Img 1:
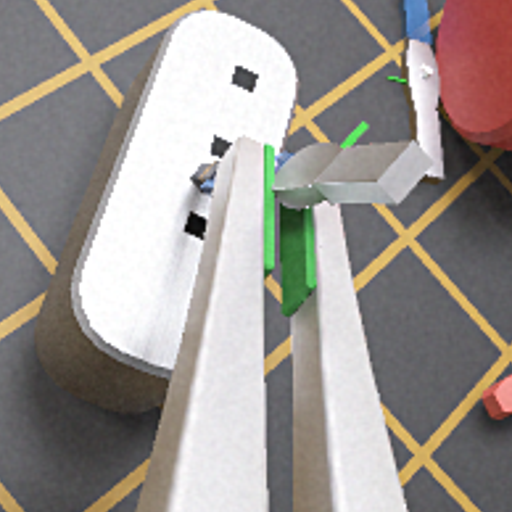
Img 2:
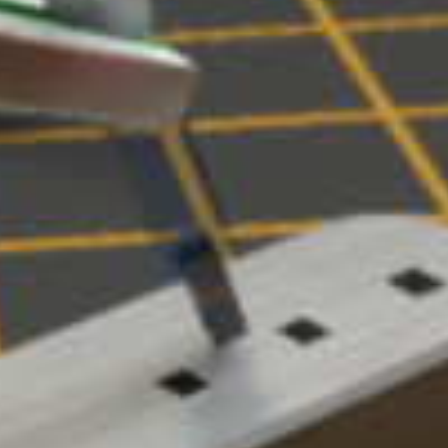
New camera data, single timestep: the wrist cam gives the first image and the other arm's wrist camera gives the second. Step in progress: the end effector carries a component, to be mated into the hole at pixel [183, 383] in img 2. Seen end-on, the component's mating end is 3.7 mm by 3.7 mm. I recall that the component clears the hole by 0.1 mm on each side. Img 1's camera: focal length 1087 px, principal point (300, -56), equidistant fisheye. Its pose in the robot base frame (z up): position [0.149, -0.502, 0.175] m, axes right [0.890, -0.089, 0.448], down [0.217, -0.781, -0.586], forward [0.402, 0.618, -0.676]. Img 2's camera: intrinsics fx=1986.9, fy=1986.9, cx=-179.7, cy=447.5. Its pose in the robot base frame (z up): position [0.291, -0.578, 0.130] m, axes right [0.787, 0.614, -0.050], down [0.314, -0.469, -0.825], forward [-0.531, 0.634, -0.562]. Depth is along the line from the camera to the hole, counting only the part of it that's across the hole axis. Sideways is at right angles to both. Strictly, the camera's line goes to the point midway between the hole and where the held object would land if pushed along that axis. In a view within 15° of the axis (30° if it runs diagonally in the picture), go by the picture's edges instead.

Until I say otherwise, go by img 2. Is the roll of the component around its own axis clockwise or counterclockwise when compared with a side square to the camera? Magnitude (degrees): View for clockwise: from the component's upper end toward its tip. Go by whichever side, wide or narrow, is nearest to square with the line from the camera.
Can't tell exactly from this view: somewhere between 32° clockwise and 19° counterclockwise. A closer look or another angle would help.

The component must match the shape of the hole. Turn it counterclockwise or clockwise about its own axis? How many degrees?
Can't tell exactly from this view: somewhere between 1° counterclockwise and 29° counterclockwise. I'd look again from closer, or from another side.

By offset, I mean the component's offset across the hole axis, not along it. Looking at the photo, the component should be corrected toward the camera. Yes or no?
Yes

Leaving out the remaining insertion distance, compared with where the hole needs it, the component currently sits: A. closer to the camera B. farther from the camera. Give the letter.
B

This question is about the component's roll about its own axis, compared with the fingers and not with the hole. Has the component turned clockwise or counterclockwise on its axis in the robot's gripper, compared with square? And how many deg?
Can't tell exactly from this view: somewhere between 32° clockwise and 4° clockwise. I'd look again from closer, or from another side.

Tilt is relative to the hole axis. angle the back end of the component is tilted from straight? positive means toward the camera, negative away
+21°
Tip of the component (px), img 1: (202, 178)
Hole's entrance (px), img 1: (198, 226)
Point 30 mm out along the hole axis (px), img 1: (277, 144)
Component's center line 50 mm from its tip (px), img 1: (313, 175)
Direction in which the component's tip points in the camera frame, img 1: [-0.35, 0.21, 0.91]
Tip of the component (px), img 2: (226, 329)
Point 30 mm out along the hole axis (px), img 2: (200, 100)
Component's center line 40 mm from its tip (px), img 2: (114, 43)
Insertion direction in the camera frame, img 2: [0.05, 0.83, 0.56]
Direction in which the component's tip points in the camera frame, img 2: [0.39, 0.57, 0.73]
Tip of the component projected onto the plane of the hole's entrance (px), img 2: (224, 349)
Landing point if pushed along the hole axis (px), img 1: (197, 183)
